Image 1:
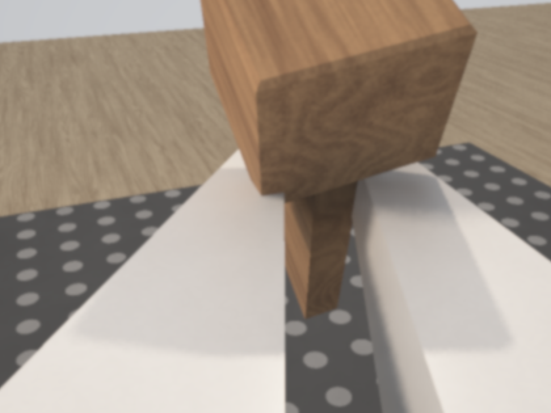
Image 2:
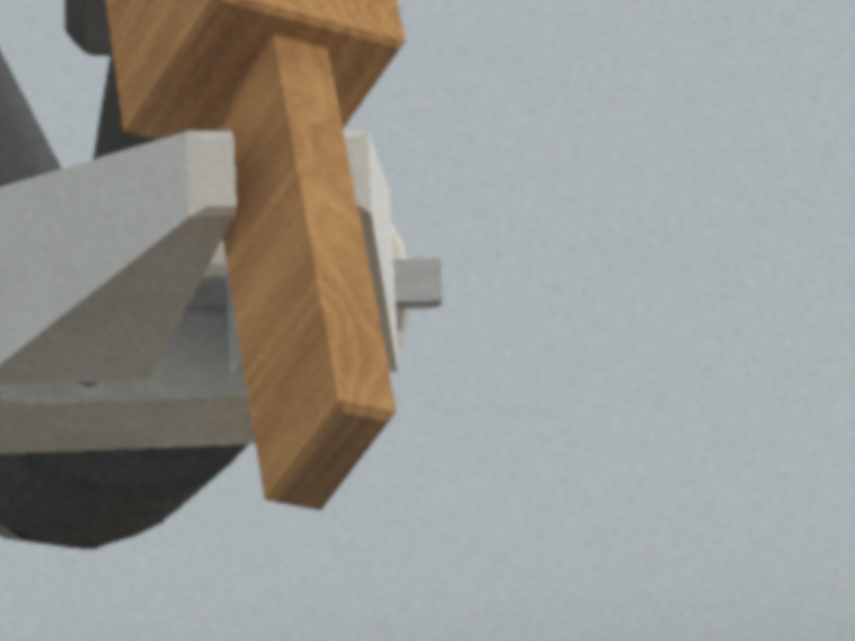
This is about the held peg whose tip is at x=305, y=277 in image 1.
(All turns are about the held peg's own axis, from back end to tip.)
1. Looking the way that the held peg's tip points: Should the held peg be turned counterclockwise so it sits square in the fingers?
no
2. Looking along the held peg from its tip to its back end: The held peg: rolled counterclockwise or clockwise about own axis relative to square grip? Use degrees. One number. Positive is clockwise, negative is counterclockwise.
19
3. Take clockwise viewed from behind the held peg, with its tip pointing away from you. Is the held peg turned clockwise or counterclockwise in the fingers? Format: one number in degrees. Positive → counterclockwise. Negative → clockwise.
19
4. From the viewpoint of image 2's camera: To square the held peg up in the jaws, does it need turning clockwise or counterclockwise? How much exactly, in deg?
counterclockwise, 19°
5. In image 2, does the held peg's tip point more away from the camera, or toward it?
toward
